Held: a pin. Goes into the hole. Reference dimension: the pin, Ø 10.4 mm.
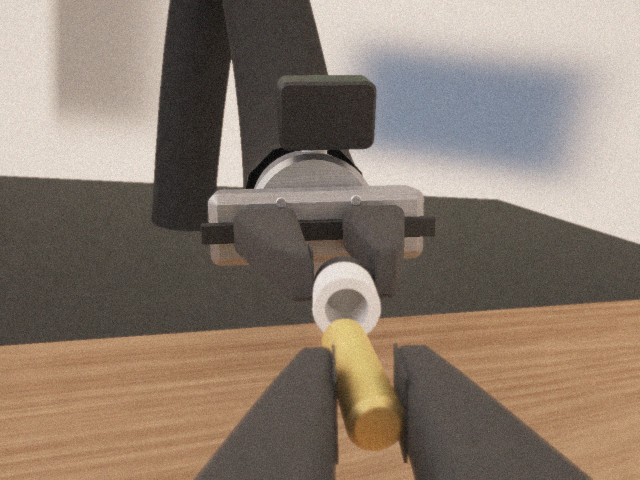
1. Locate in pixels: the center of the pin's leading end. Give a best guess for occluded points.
(343, 337)

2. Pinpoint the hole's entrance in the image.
(346, 309)

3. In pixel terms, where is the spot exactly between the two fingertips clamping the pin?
(364, 381)

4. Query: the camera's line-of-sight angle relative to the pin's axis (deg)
25°

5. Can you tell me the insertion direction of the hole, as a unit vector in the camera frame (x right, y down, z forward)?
[0.00, -0.20, 0.98]

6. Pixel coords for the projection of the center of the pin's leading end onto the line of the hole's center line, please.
(351, 340)

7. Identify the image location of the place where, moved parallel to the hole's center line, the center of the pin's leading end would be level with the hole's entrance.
(339, 306)

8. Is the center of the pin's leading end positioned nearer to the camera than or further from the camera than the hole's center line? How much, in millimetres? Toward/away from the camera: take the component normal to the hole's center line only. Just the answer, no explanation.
Nearer, 1 mm

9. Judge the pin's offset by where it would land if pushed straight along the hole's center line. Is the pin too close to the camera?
Yes.

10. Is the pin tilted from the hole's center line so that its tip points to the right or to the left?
Left

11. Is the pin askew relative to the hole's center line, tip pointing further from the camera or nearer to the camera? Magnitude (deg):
Nearer, 2°

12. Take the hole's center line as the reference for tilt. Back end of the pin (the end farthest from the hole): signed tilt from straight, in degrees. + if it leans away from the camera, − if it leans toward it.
2°

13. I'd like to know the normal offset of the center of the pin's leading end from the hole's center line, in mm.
2 mm
